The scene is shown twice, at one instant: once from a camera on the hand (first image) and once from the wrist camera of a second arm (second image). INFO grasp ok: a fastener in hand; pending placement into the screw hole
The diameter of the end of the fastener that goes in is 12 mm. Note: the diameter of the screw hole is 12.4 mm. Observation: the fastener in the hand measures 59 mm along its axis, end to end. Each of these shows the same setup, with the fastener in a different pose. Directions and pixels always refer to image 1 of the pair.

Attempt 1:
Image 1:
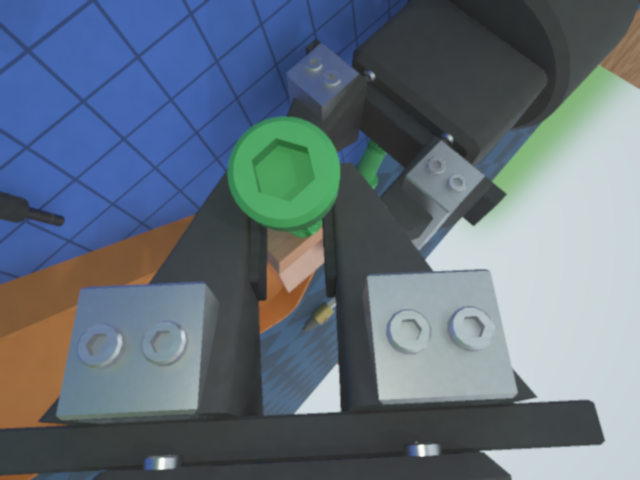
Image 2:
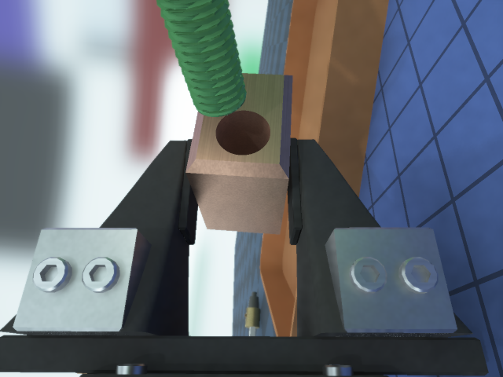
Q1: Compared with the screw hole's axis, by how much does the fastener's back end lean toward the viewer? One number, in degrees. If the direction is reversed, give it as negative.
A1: 11
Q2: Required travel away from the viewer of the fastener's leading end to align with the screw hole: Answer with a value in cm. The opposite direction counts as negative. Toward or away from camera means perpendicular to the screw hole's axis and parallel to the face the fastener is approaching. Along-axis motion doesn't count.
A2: 0.68
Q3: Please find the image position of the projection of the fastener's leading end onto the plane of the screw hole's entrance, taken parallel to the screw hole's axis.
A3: (304, 223)

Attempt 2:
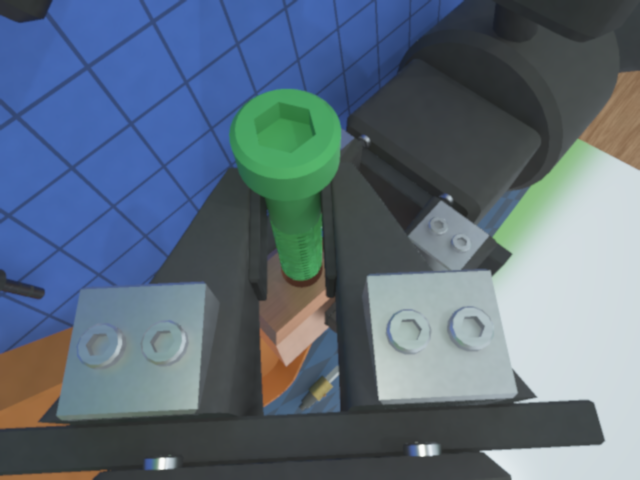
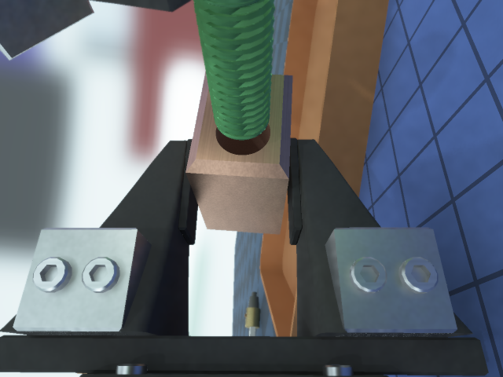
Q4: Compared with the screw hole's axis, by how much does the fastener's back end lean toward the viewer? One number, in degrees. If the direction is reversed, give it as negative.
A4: 0
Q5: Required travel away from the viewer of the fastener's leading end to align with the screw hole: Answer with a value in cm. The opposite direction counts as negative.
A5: 0.00
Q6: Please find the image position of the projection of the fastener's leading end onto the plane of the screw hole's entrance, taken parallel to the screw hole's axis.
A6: (301, 267)

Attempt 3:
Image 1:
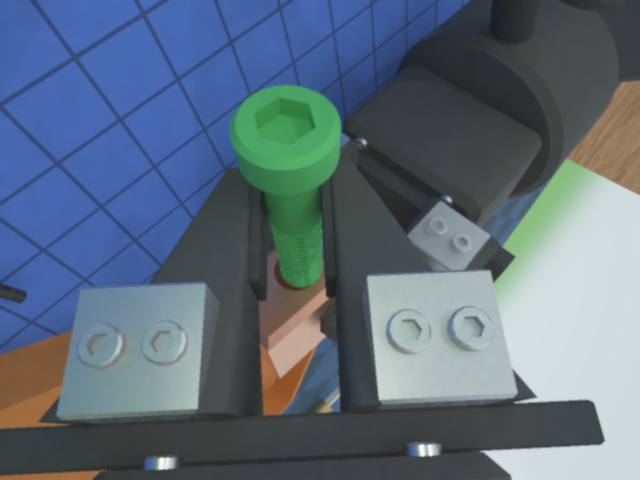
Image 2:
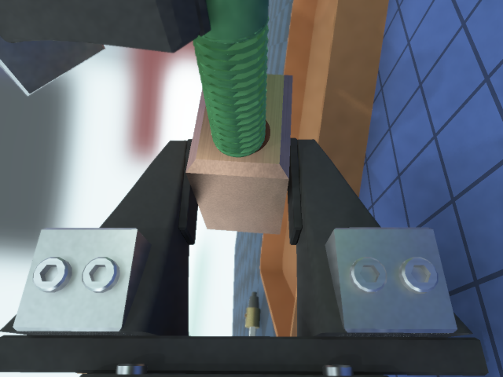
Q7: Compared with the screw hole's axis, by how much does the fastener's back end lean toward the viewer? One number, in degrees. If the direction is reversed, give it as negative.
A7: 0
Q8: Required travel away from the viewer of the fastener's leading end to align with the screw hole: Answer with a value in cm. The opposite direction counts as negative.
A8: -0.01
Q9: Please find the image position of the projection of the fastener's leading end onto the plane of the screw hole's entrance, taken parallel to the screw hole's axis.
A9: (301, 269)

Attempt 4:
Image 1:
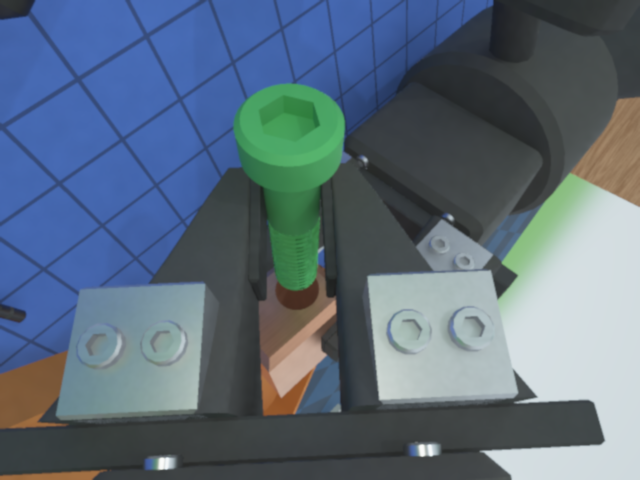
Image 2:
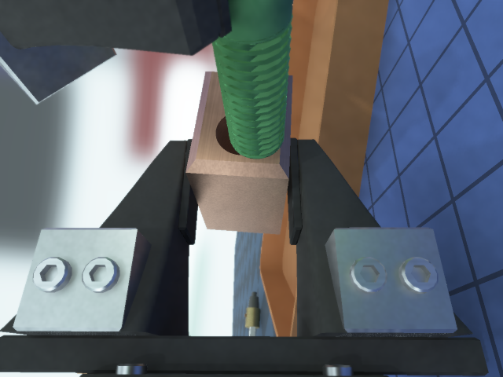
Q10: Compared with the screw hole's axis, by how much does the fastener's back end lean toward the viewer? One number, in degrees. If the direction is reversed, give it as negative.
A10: 0
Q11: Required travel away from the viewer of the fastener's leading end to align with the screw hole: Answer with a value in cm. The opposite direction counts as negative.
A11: -0.43
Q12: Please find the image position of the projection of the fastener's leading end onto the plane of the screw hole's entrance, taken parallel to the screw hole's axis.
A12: (296, 275)
